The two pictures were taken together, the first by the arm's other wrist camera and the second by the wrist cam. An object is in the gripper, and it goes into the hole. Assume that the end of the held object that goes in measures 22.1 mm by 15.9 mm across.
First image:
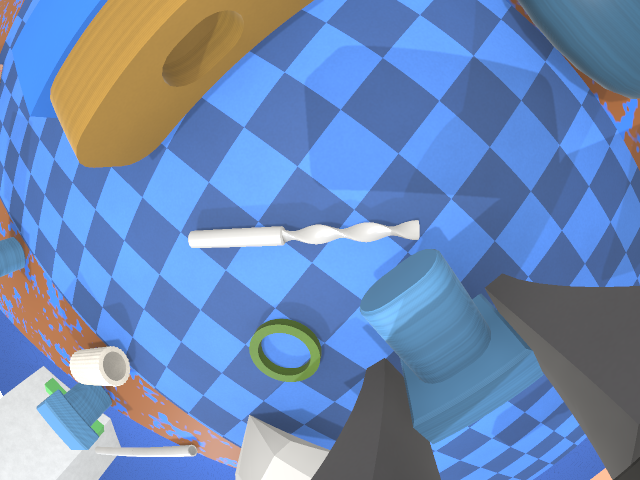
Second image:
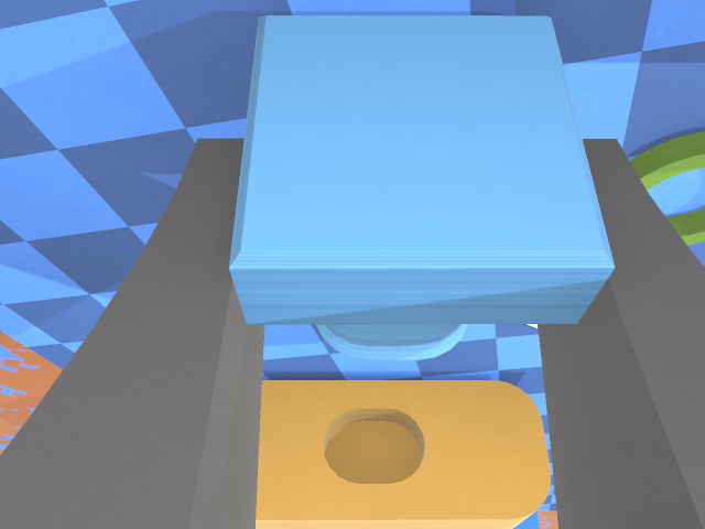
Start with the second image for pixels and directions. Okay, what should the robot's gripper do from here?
It's lined up and straight, so push it straight in.

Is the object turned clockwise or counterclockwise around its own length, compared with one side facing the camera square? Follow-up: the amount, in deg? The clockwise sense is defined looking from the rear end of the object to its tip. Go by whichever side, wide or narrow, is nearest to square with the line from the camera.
8 degrees counterclockwise

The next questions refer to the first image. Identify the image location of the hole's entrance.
(203,49)

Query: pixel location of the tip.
(397,279)

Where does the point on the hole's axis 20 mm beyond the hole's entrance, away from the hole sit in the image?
(252,103)

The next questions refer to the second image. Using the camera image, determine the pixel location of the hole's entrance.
(374,444)

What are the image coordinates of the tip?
(391,310)

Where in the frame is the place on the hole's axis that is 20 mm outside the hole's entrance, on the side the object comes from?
(377,417)

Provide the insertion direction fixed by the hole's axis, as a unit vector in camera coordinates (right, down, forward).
[0.00, 0.53, 0.85]

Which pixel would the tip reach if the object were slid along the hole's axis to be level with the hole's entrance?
(375,446)

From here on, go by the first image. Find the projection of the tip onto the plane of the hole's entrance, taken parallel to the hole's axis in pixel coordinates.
(202,50)

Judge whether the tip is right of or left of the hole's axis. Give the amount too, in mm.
0.3 mm left
